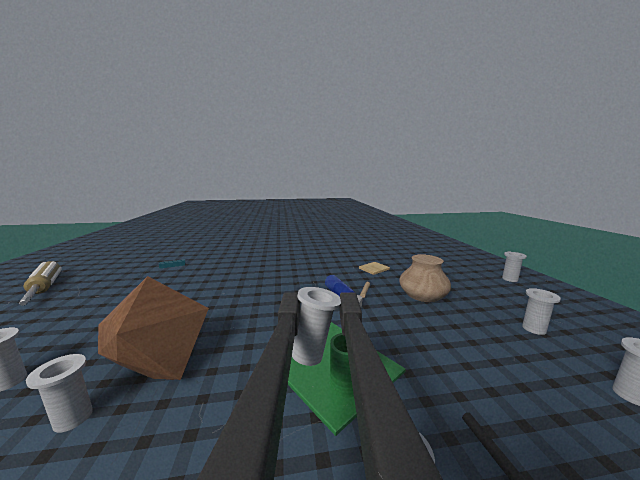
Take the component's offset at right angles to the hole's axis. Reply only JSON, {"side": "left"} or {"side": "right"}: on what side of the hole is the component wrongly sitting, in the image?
{"side": "left"}

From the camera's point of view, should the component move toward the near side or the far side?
Toward the far side.

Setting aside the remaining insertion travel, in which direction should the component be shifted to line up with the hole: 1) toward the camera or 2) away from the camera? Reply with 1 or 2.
2

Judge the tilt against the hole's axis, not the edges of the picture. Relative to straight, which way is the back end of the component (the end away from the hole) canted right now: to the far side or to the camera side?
Far side

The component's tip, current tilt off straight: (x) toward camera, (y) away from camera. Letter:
x

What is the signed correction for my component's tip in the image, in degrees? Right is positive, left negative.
12°
